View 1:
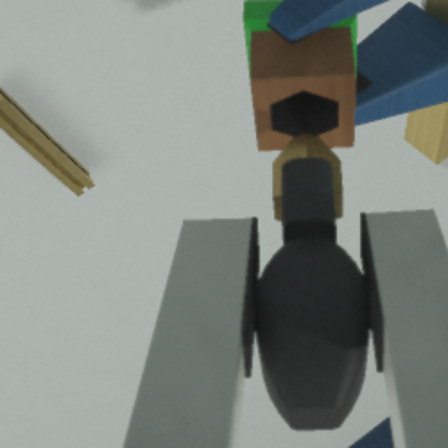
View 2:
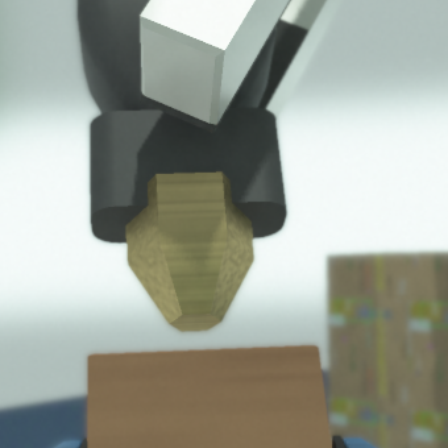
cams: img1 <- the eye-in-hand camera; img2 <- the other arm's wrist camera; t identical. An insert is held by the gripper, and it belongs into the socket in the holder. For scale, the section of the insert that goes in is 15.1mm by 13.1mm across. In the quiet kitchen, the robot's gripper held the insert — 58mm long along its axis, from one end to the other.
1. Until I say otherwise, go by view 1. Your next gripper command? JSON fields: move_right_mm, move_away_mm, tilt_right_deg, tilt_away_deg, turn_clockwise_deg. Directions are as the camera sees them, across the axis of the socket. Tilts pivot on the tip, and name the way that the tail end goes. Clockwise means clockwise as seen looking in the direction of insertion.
{"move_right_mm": 0.0, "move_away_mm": 0.0, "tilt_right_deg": 0, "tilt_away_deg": 0, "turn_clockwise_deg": 0}

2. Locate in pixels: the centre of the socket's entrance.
(304, 116)

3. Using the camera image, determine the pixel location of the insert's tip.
(305, 142)

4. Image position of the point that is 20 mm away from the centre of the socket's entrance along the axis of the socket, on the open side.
(307, 196)

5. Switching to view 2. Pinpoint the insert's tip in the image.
(195, 323)

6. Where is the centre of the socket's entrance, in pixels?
(198, 380)

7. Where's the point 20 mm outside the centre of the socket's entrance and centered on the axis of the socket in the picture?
(188, 221)

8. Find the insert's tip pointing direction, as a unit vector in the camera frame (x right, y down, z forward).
[0.05, 0.90, -0.42]

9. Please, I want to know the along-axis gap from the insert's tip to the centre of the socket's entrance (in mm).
6.8 mm

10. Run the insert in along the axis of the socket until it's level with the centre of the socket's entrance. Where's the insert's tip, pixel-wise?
(198, 380)

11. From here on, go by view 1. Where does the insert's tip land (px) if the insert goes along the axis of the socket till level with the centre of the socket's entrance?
(304, 116)
